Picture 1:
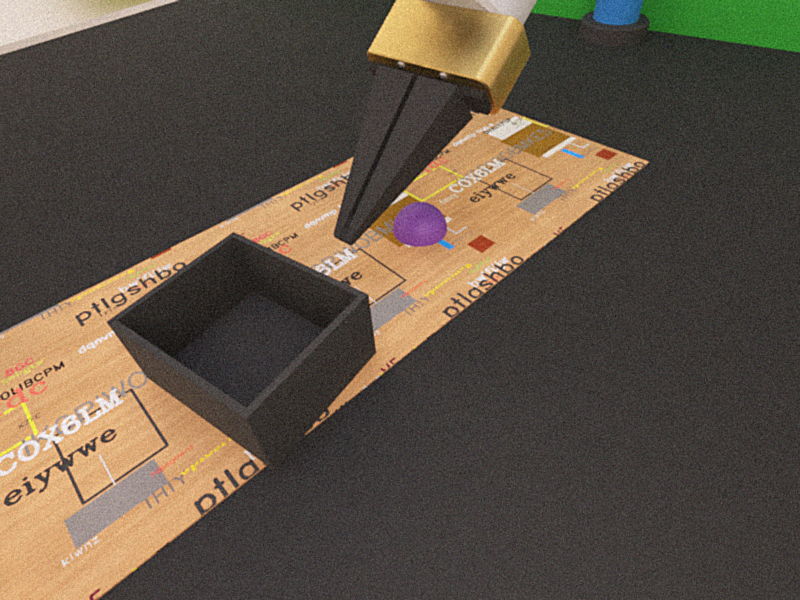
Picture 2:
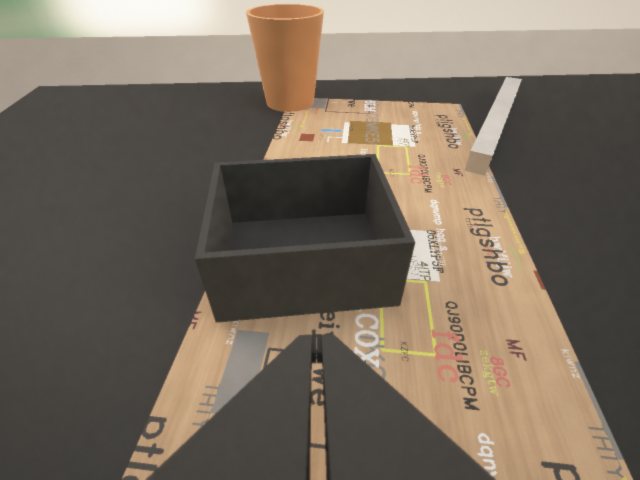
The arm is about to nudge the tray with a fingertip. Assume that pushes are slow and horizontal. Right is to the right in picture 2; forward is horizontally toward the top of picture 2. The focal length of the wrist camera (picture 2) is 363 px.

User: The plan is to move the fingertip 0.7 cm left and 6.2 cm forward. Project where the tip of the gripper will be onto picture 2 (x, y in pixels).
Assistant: (305, 242)

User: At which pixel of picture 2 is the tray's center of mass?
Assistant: (303, 237)

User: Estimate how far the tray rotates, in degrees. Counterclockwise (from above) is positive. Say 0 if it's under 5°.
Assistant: 0
